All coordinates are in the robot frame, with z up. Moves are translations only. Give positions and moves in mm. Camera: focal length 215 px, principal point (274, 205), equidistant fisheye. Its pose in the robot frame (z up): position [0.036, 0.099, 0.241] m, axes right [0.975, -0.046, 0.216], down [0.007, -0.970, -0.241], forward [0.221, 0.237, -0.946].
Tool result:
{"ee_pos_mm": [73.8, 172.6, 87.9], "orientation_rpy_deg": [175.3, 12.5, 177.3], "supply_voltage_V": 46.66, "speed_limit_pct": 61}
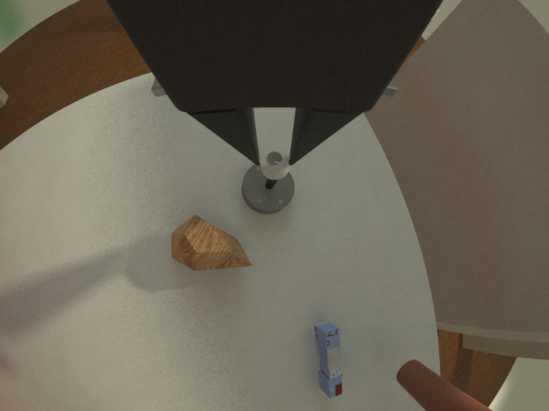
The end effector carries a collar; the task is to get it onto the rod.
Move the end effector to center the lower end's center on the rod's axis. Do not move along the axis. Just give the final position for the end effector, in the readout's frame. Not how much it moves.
[81.2, 179.2, 87.9]
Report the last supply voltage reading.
46.66 V
